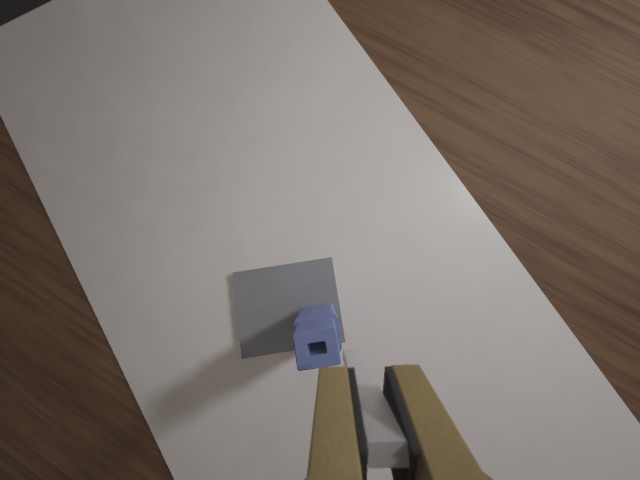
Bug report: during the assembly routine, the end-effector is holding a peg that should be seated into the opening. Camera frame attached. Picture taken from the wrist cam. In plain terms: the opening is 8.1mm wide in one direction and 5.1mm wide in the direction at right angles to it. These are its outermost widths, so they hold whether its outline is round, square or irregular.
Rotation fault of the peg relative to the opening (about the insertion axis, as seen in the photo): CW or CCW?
CW

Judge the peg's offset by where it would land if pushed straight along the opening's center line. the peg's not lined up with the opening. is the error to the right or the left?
to the right

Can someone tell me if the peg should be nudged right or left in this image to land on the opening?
It should be nudged left.
